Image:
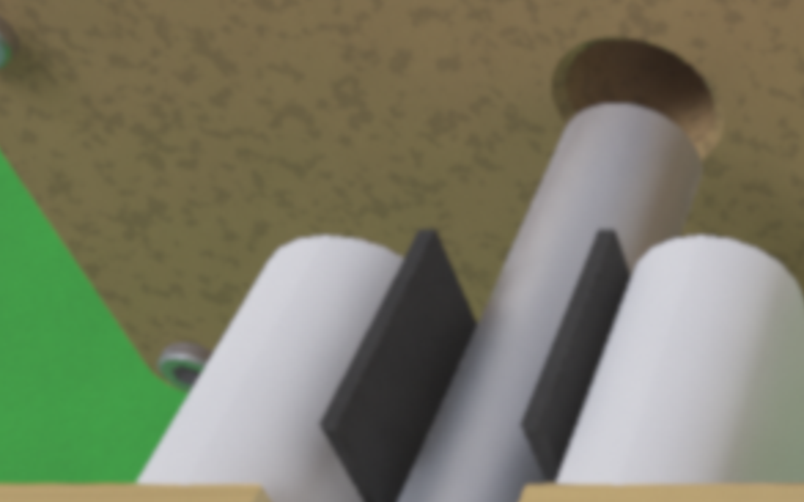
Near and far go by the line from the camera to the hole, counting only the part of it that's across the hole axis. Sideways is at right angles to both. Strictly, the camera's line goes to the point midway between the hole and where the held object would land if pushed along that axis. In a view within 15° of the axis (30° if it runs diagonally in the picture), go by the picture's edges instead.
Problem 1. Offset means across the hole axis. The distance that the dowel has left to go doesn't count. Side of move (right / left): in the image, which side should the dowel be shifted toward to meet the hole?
Left
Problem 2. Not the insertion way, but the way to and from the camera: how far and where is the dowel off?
0.7 mm too close to the camera
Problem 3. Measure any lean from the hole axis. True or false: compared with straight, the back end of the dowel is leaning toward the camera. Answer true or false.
true
